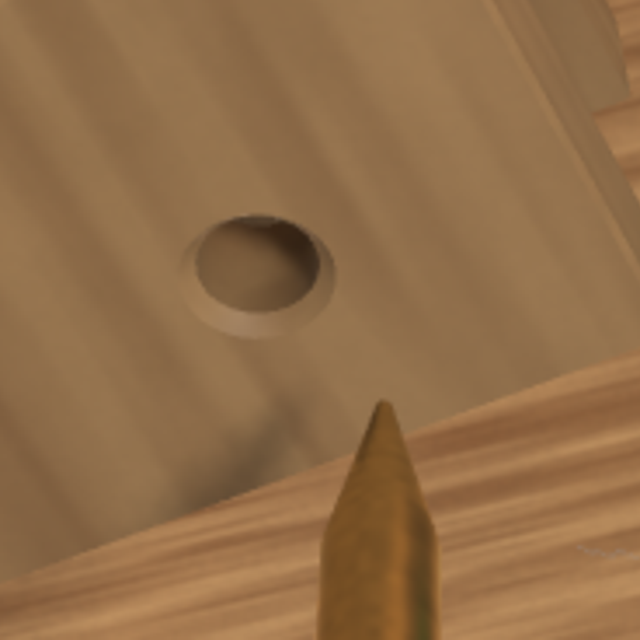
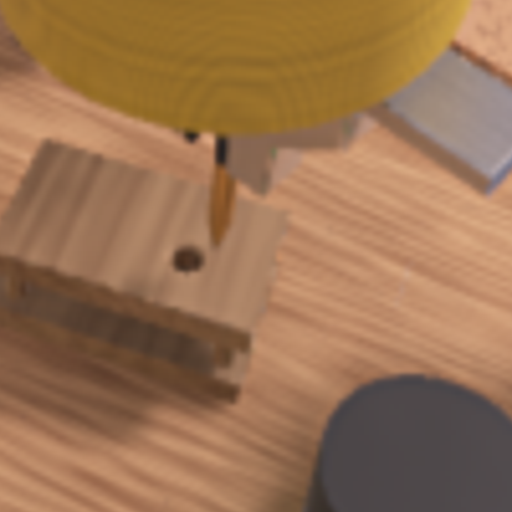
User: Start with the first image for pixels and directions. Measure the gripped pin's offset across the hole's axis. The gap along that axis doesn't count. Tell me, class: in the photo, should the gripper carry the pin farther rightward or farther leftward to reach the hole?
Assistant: It should carry it farther leftward.
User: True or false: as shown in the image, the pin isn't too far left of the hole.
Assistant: True
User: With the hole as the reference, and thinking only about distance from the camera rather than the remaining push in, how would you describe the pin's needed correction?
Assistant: Further from the camera
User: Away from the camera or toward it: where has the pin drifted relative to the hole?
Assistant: Toward it
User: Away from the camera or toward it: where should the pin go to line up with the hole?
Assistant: Away from it
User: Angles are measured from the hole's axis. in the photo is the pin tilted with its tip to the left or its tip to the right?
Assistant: right
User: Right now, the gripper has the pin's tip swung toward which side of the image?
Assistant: Right
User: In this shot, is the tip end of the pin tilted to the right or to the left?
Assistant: It's tilted to the right.
